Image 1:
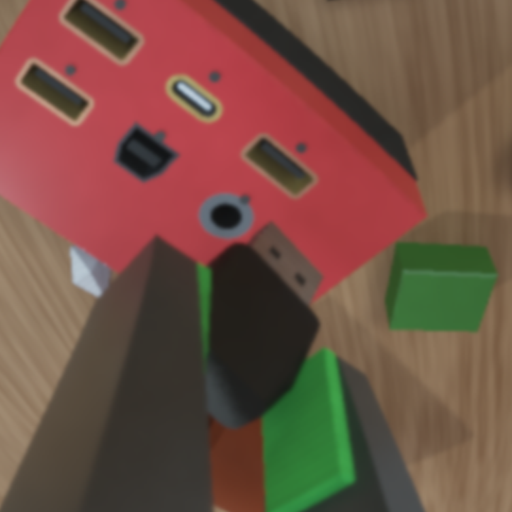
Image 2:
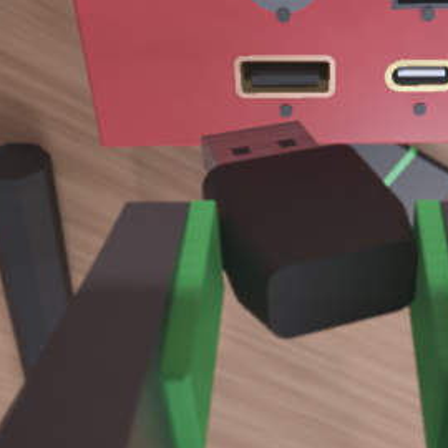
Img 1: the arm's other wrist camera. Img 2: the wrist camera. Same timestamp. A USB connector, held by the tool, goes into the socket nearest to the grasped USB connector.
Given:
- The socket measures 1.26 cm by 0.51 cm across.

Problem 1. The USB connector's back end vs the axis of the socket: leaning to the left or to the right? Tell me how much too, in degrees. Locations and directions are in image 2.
17.7° right
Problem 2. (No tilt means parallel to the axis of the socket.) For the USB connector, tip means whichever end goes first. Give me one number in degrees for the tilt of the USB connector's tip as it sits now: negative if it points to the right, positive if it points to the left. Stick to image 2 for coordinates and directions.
+17.7°
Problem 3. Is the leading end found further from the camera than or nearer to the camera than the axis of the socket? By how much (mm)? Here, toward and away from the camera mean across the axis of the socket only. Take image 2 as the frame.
1.5 mm nearer
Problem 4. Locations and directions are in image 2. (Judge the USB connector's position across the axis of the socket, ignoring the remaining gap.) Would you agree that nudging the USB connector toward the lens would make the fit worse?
Yes
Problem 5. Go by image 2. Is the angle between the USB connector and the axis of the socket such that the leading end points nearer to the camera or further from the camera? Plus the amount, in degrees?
7.9° further
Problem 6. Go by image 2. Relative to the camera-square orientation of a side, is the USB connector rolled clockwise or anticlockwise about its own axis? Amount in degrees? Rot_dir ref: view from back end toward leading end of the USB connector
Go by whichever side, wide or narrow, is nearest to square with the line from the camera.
25.6° clockwise
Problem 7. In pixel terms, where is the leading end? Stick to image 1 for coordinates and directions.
x=288, y=255
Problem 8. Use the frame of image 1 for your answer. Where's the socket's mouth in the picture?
x=279, y=166
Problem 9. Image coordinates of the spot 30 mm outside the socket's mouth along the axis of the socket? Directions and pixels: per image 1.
x=279, y=275
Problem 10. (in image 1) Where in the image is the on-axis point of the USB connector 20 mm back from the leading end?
x=242, y=330
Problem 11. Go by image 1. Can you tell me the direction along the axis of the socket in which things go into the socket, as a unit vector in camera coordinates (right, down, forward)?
[0.04, -0.67, 0.74]
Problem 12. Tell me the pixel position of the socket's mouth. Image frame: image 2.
x=285, y=76
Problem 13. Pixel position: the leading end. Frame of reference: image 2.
x=251, y=144
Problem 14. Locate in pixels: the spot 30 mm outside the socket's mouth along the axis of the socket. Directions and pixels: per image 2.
x=282, y=203
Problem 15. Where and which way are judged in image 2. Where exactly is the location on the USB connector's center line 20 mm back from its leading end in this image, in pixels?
x=306, y=229
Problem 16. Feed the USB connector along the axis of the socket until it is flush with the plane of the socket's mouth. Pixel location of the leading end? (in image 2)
x=258, y=65
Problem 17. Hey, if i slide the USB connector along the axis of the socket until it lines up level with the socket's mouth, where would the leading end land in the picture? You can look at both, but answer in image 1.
x=287, y=185
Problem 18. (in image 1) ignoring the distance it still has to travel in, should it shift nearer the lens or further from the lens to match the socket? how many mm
nearer the lens, 3.9 mm
